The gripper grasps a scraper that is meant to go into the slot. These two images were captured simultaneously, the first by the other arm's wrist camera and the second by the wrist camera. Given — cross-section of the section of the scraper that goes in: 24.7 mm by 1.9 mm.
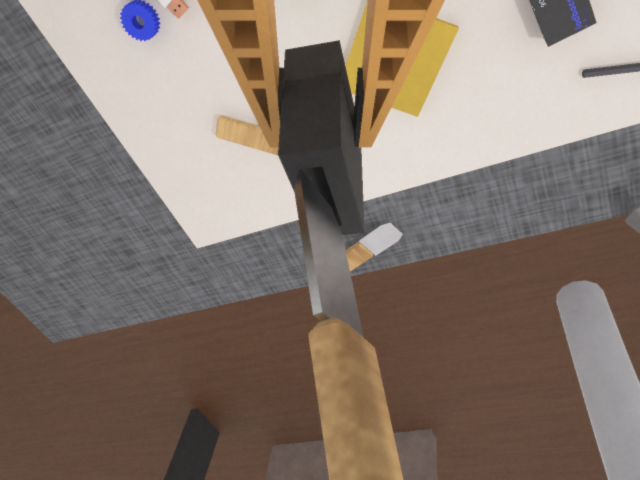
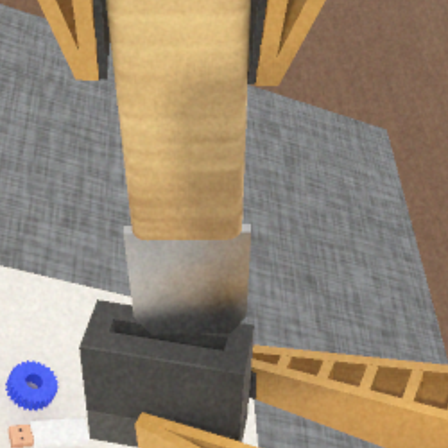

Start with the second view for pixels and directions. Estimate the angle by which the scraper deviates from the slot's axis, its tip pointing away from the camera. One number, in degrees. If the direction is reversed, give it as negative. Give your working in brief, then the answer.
If it were straight, the scraper would be seen about 40° from end-on
It's seen about 31° from end-on
Its tail end leans 40 - 31 = 9° towards the camera, so its tip points away from the camera
Answer: 9
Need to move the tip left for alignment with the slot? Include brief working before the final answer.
Tip at (190, 331), slot at (167, 334)
Gap along the axis ≈ 0.4 mm
Pushed straight in, it lands at (190, 333)
Its miss has a component of 22.9 px right
Scale that way ≈ 4.42 px/mm
Offset = 22.9 / 4.42 = 5.2 mm
Answer: yes
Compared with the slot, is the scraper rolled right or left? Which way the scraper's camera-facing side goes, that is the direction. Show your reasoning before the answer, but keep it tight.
Across its tip, its midline runs from (151, 332) to (230, 331)
Matched to the slot, that would run from (152, 325) to (230, 338)
So it's rolled about 12° right
Answer: right
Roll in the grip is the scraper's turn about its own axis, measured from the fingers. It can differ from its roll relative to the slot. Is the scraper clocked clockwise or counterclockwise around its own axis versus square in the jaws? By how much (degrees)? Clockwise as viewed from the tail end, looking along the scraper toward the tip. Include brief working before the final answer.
Across its tip, its midline runs from (151, 332) to (230, 331)
Square in the fingers, that would run from (151, 332) to (230, 331)
So it's rolled about 0°
Answer: 0 deg
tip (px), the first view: (315, 190)
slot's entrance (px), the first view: (325, 199)
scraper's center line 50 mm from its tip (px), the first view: (351, 387)
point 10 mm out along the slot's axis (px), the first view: (325, 232)
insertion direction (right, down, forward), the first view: [0.01, -0.86, 0.51]
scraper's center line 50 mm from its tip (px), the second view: (185, 191)
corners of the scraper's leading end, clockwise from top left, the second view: (151, 330), (230, 329), (230, 333), (150, 334)
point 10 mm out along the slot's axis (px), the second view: (167, 305)
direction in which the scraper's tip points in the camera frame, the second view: [0.01, 0.60, 0.80]
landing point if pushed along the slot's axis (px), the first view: (315, 188)
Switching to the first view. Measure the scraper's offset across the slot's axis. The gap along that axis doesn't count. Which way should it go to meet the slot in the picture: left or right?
Right
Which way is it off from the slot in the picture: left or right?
Left
